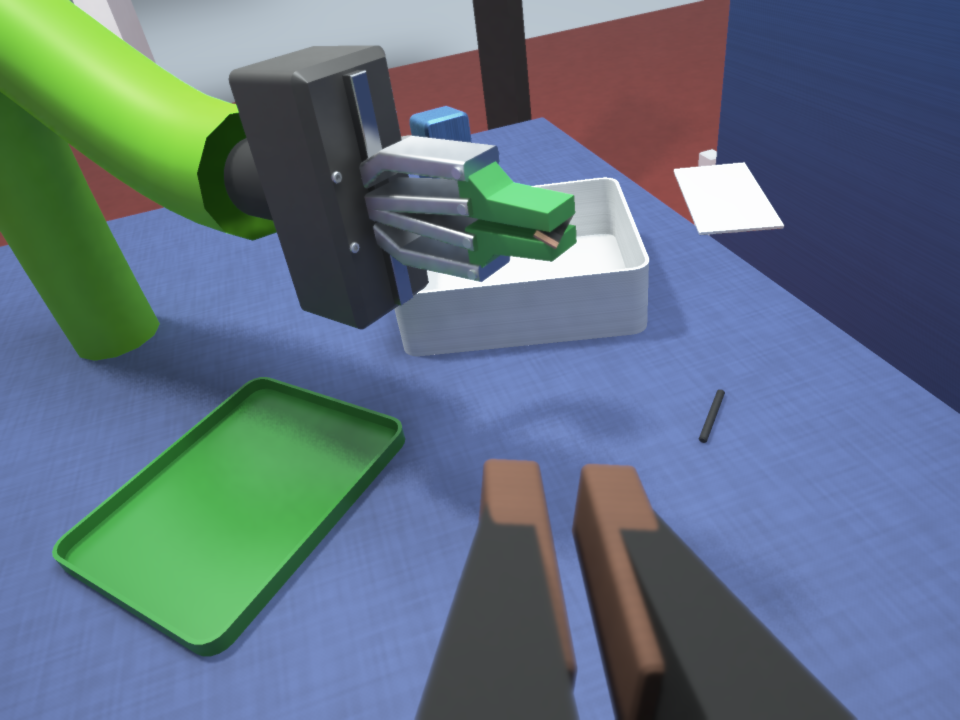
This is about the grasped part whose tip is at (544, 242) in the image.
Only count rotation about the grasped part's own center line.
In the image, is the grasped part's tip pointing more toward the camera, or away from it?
Toward
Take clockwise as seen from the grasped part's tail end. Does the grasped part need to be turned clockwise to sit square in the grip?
Yes
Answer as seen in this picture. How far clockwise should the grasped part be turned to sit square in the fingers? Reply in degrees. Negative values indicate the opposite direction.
-31
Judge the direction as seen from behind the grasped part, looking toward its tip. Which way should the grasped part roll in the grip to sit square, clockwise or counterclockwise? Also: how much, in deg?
31° clockwise
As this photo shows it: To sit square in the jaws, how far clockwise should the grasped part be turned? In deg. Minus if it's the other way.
-31
